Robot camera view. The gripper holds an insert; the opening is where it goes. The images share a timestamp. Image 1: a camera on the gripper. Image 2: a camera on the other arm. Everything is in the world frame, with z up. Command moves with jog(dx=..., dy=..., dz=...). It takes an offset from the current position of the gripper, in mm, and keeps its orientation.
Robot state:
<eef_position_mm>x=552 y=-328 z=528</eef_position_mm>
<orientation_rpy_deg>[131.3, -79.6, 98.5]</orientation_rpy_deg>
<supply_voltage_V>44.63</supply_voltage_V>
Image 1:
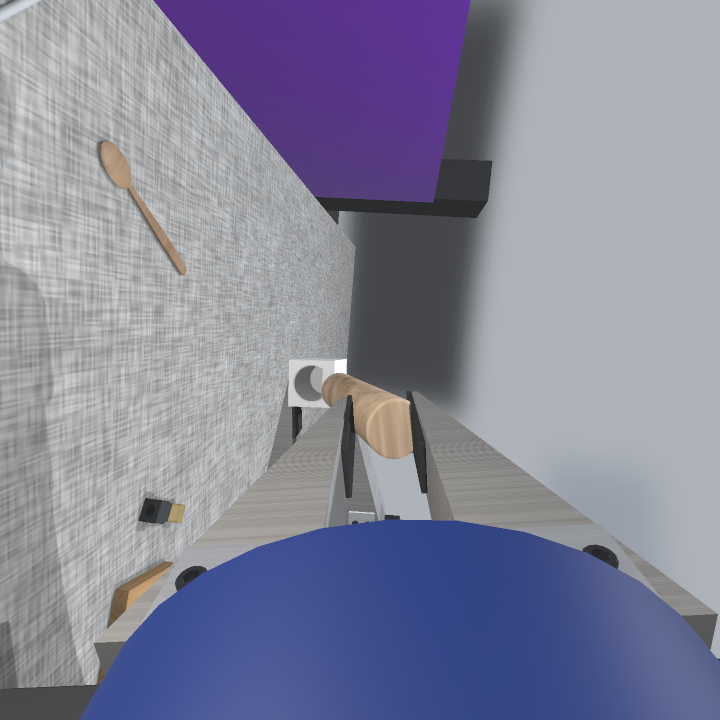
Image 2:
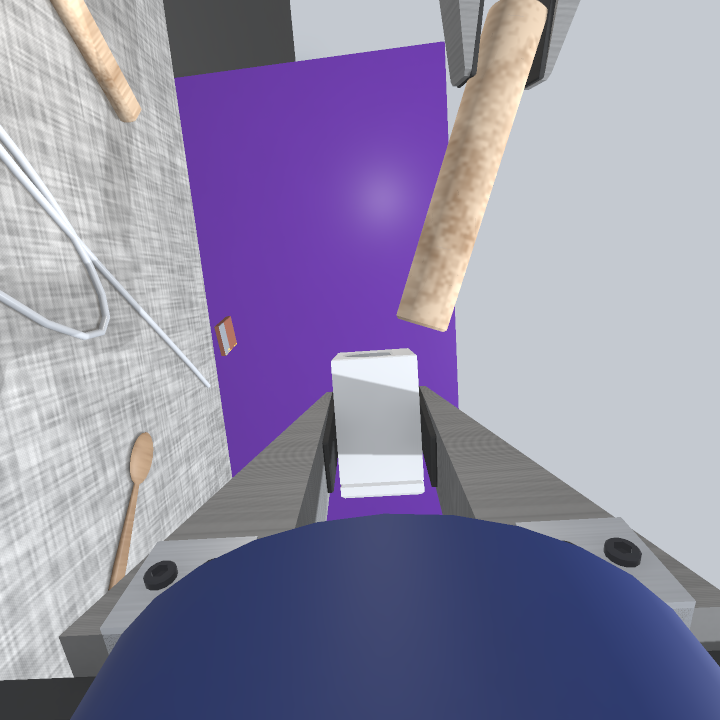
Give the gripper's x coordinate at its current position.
552
